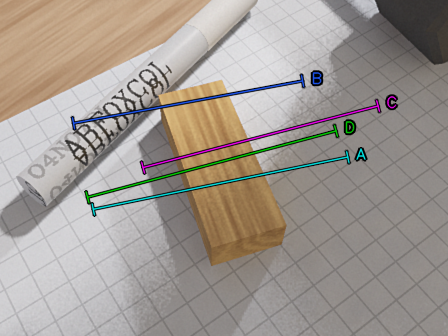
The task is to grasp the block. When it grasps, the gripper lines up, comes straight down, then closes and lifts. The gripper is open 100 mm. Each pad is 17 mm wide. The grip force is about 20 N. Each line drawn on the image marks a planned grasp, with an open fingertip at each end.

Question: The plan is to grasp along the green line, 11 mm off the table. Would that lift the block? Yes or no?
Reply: Yes
